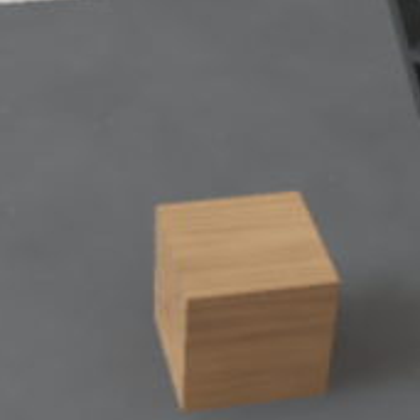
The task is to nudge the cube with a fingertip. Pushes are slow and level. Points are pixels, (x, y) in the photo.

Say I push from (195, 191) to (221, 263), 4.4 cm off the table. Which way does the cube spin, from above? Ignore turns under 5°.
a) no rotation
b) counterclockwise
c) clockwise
b
